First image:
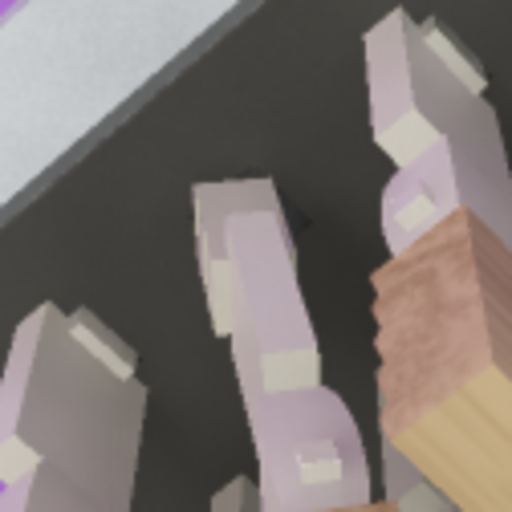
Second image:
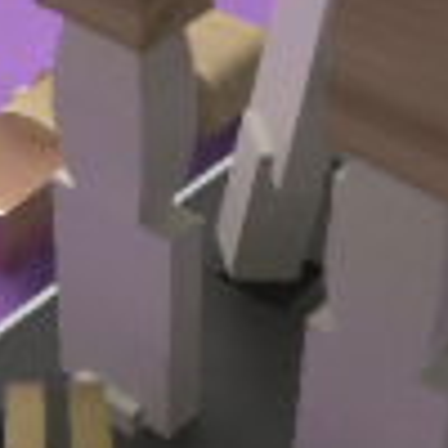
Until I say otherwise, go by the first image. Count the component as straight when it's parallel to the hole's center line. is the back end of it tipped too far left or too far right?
right
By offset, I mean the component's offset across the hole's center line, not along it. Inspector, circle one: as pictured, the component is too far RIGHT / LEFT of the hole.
Left
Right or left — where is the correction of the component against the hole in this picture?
Right
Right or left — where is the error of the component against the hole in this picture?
Left
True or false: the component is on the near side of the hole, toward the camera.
True
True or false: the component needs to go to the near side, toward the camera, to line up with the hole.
False
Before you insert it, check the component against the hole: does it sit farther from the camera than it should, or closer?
Closer
